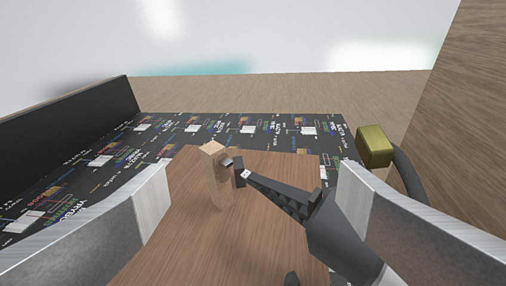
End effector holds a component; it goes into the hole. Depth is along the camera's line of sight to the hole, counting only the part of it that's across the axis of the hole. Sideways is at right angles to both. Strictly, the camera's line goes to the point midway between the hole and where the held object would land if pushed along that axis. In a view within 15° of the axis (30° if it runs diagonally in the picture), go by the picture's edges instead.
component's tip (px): [243, 172]
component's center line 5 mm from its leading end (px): [245, 174]
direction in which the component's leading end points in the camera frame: [-0.72, -0.34, 0.60]
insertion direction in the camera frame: [-0.72, -0.34, 0.60]
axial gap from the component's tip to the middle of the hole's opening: 33.1 mm
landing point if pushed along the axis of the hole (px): [228, 163]
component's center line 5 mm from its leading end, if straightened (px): [245, 174]
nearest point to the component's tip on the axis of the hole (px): [244, 174]
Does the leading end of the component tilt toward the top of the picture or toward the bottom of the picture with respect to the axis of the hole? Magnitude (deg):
Hard to tell from this view: somewhere between 15° up and 24° down. I'd look again from closer, or from another side.
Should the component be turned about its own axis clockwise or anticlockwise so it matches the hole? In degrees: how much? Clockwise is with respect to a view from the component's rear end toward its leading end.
Can't tell exactly from this view: probably between 34° clockwise and 13° anticlockwise. A closer look or another angle would help.
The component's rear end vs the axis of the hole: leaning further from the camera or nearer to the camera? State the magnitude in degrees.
Unclear from this view: somewhere between 26° nearer and 13° further. I'd look again from closer, or from another side.
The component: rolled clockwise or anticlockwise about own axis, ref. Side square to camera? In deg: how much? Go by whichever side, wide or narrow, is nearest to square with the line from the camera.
Hard to tell from this view: somewhere between 59° clockwise and 12° clockwise. I'd look again from closer, or from another side.
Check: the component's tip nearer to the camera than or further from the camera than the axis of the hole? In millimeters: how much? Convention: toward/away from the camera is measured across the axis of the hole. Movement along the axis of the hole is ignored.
Unclear from this view: somewhere between 10.0 mm nearer and 0.0 mm. I'd look again from closer, or from another side.
